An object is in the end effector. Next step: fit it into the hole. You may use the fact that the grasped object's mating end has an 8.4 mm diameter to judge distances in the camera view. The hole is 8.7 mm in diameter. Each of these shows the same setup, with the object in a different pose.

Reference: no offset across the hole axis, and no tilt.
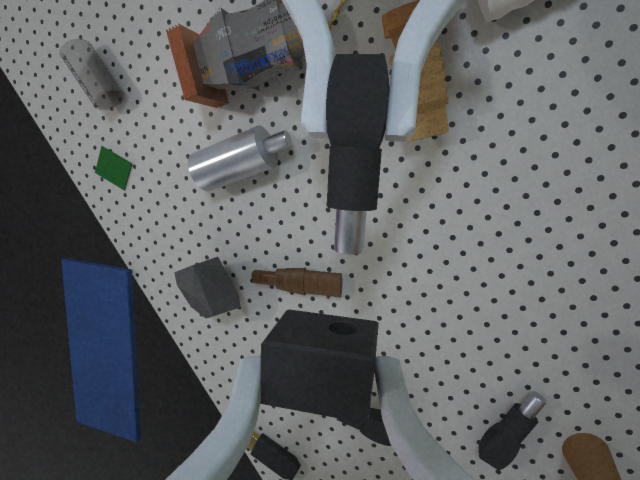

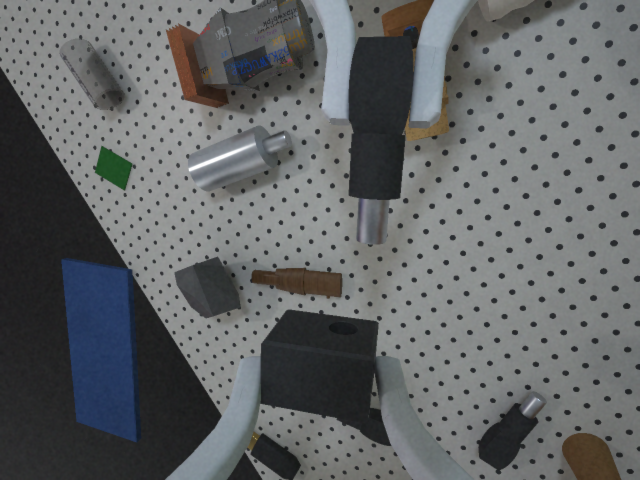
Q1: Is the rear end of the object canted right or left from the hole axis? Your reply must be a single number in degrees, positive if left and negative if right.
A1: 1
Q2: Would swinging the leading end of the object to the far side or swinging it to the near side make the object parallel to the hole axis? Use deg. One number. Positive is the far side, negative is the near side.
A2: -1
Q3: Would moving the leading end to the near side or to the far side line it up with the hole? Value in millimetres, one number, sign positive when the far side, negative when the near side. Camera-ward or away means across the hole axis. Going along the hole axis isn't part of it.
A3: 0.6
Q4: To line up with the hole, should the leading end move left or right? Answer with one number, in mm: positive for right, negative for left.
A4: -6.1
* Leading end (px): (371, 240)
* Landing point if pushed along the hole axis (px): (363, 330)

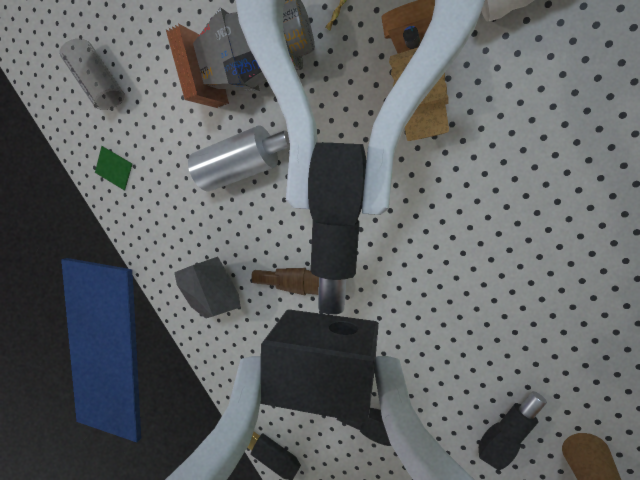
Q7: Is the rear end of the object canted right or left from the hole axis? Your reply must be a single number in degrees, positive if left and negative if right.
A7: 0
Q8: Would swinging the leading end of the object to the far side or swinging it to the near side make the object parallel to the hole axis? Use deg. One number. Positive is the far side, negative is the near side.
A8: -2
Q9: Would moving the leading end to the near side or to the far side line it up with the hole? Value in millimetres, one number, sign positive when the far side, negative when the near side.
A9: -6.9
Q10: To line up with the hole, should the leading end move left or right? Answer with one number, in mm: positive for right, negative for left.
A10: 4.1
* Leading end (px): (331, 308)
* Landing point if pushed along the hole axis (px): (330, 316)

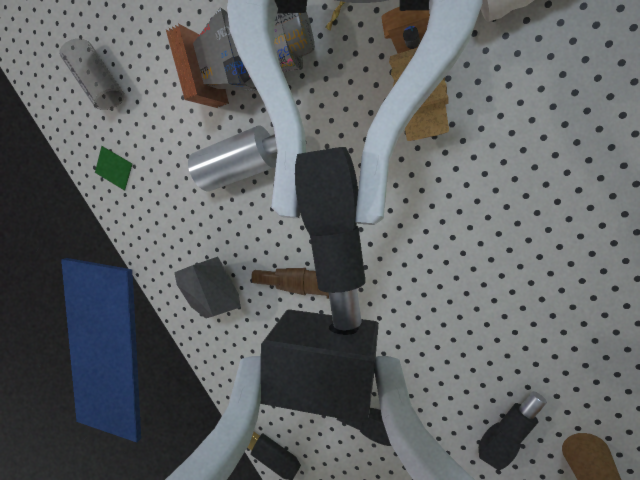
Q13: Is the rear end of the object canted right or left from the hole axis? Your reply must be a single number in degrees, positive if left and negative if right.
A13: 12
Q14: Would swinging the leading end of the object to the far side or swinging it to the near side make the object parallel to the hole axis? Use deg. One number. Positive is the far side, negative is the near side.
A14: 1
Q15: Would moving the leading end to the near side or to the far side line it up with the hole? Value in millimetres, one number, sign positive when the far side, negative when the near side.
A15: 0.6
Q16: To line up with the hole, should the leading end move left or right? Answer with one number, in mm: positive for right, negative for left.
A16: -1.2
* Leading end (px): (347, 324)
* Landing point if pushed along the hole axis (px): (347, 328)

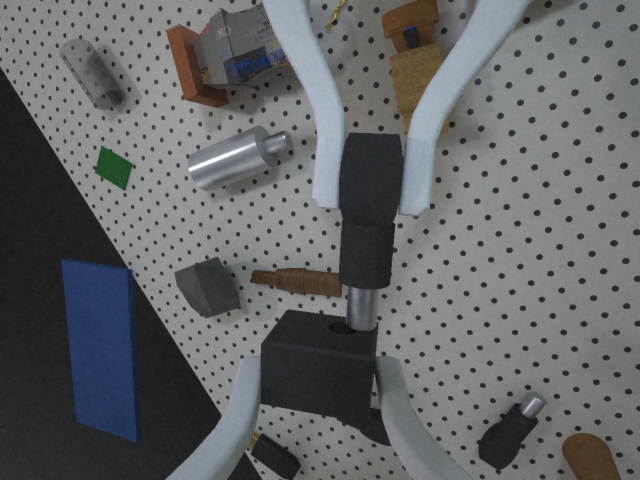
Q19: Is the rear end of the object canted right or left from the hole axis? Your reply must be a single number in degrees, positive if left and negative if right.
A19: 0
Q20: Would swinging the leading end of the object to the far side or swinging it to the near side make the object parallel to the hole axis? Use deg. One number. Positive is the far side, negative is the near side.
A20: 2
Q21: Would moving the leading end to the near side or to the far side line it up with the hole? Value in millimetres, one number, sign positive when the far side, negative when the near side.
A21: 7.2
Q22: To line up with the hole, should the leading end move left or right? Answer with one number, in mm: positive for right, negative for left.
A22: -4.9
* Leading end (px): (360, 324)
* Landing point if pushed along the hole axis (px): (359, 340)

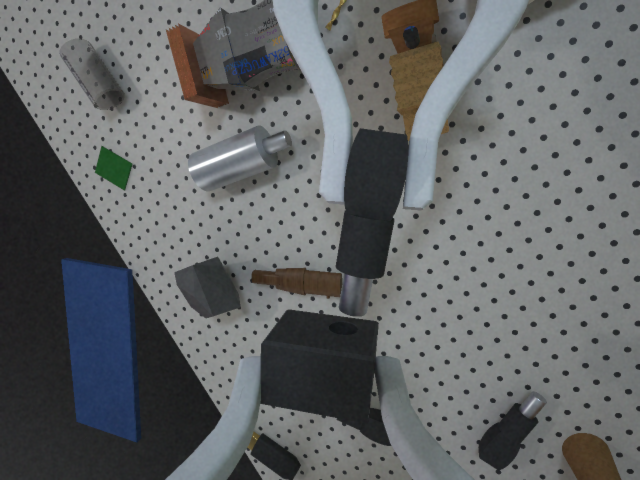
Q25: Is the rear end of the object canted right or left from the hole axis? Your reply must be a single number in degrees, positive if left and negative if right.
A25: -5
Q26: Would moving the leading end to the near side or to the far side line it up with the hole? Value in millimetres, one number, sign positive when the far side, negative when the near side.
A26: 0.7
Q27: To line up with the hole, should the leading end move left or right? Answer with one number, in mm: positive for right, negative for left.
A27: -2.3
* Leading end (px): (352, 310)
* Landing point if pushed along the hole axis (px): (351, 329)

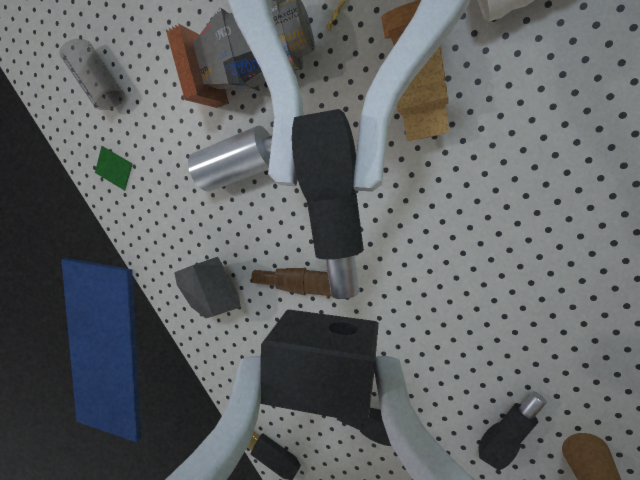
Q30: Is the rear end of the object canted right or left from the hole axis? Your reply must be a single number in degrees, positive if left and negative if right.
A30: 11
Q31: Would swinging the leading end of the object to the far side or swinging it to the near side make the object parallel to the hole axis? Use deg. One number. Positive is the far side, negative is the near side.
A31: 1
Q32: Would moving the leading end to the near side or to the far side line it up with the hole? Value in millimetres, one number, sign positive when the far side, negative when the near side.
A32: 0.1
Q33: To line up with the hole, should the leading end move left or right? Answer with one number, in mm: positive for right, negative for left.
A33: 0.1
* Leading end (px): (345, 293)
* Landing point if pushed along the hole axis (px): (343, 327)
